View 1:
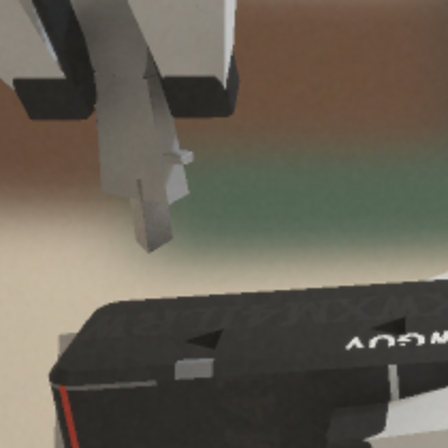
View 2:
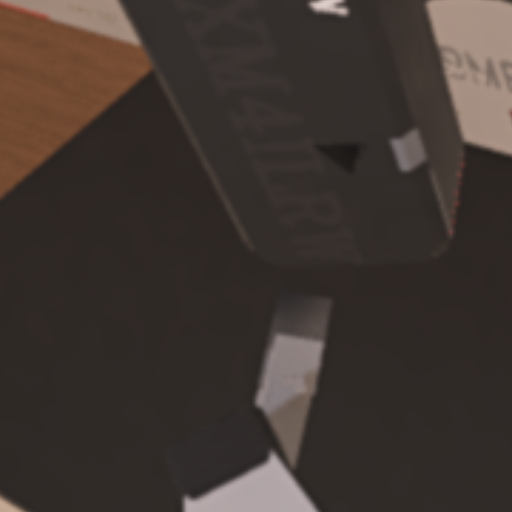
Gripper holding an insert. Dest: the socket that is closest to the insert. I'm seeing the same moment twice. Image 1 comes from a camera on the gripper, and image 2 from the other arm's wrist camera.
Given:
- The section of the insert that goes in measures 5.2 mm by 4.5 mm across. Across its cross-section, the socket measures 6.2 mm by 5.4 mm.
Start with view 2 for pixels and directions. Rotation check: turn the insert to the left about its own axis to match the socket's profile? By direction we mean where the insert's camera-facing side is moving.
yes
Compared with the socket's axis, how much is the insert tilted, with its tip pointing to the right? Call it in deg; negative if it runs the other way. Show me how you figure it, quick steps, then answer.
Tip at [303, 302]
10 mm back along its center line: [285, 387]
If it were straight, that would be at [282, 390]
The difference has a component of 2.7 px to the right
At about 10.55 px/mm, that's 2.7 / 10.55 = 0.3 mm
Its back end leans asin(0.3 / 10) = 2° that way, so its tip points to the left
=> -2
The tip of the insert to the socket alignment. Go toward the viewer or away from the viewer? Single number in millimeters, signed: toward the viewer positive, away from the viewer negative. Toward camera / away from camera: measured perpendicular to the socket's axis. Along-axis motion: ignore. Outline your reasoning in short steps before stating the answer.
View 2: tip at [303, 302], socket at [344, 154]
View 1: tip at [152, 245], socket at [207, 339]
Let g be the gap along the axis, d the offset away from view 2's camera, and s the offset to the right in view 2
s ≈ -0.5 mm
In view 2 it looks 15.7 mm out along the axis: 0.79 g + 0.61 d = 15.7
In view 1 it looks -5.5 mm across the axis (right is positive): -0.78 d - 0.63 s = -5.5
Solving: g = 14.1 mm, d = 7.5 mm
=> 7.5
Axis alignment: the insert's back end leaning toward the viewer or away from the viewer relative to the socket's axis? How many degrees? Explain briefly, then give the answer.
If it were straight, the insert would be seen about 59° from end-on
It's seen about 56° from end-on
Its back end leans 59 - 56 = 3° toward the viewer, so its tip points away from the viewer
=> toward, 3°
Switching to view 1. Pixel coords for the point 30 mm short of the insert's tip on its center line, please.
[124, 40]
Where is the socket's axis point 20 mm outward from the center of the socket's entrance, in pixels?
[187, 212]
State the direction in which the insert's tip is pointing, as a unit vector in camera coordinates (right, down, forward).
[0.01, 0.93, 0.36]
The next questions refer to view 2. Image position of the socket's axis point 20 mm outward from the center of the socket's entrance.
[305, 315]
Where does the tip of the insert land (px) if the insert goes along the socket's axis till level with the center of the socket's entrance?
[330, 193]
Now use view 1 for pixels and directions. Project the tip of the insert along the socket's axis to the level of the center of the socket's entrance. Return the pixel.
[167, 331]
